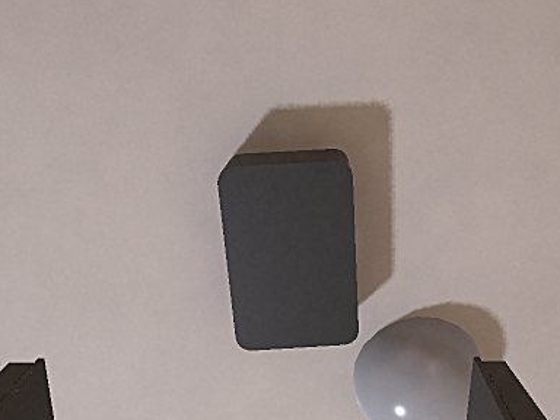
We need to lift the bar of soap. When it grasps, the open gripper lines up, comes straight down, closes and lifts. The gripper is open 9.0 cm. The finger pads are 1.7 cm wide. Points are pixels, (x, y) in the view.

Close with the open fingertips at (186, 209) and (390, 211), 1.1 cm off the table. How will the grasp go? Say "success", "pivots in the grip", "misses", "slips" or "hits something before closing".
success
